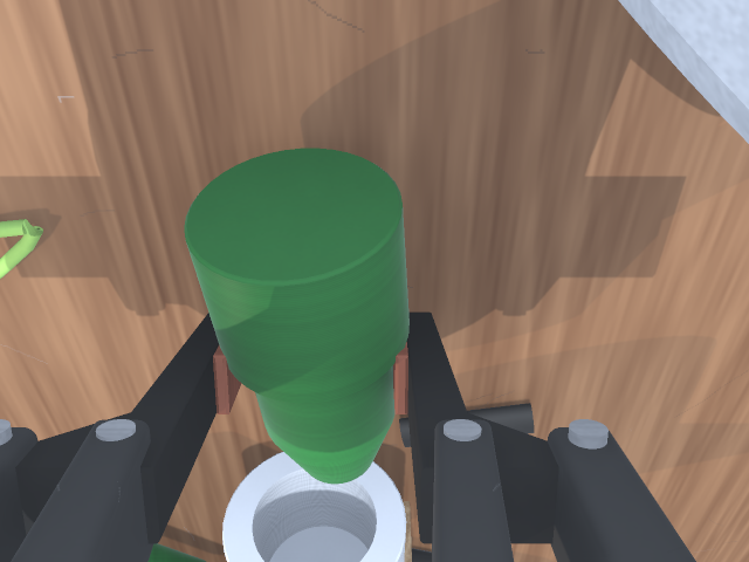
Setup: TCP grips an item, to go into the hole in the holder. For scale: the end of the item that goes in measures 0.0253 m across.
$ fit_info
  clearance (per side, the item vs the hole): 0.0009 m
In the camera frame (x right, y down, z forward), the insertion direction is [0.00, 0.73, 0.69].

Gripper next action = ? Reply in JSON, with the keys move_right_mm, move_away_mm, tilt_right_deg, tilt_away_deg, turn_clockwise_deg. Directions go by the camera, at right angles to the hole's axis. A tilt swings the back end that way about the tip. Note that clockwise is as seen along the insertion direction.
{"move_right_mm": -6.2, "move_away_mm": -3.5, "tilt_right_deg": 4, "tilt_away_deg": 0, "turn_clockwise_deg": 0}
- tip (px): [338, 450]
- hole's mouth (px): [314, 521]
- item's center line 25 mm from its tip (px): [323, 372]
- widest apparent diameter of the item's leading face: 75 px
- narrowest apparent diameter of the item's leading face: 63 px
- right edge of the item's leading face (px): [375, 445]
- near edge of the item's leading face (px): [341, 483]
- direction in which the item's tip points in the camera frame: [0.07, 0.72, 0.69]
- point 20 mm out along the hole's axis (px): [309, 470]
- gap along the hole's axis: 21 mm
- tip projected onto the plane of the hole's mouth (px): [341, 503]
